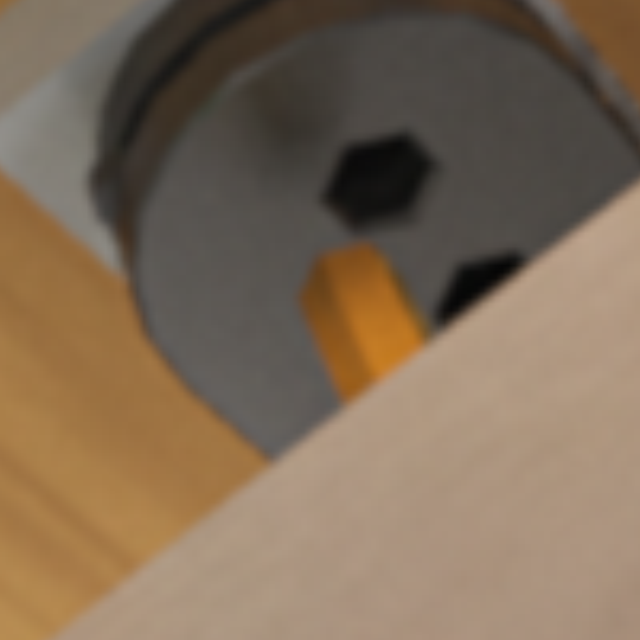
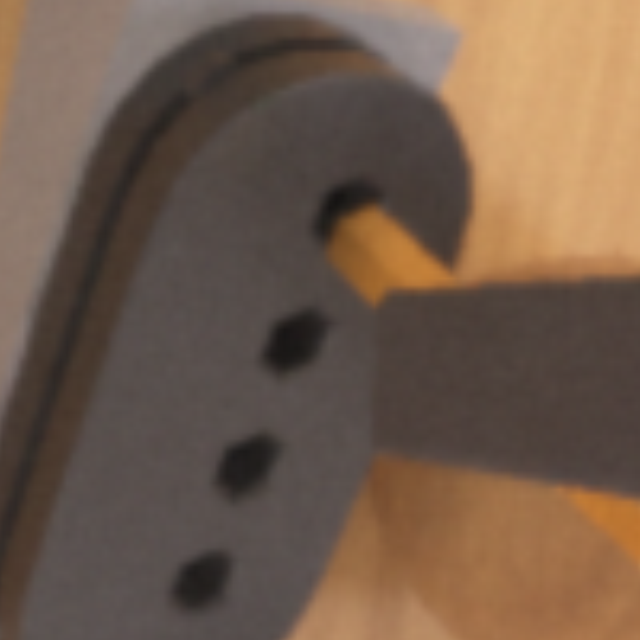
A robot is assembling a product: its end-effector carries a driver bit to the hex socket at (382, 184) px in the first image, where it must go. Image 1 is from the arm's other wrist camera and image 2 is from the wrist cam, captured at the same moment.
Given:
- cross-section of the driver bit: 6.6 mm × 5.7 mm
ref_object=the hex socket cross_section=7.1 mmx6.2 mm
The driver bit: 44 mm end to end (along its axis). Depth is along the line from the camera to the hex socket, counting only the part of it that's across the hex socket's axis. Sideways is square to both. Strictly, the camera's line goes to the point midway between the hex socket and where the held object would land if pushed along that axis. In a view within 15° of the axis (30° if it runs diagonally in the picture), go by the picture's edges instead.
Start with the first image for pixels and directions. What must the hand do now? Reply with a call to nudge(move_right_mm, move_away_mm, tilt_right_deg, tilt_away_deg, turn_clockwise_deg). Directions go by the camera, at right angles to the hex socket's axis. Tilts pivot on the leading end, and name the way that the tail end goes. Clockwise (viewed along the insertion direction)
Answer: nudge(4.7, 0.0, 0, 0, 0)

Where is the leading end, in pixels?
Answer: (346, 282)

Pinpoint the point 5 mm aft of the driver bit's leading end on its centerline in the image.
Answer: (369, 328)

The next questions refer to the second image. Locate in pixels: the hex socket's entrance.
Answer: (351, 215)

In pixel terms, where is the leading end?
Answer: (358, 240)

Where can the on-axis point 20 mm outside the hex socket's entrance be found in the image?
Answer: (476, 333)

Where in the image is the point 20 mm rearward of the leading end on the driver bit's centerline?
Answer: (491, 367)

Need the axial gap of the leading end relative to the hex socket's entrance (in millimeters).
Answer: 7

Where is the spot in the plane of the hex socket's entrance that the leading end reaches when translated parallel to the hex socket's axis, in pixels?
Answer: (314, 198)

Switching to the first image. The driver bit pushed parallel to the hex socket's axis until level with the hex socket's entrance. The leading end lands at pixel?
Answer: (316, 217)
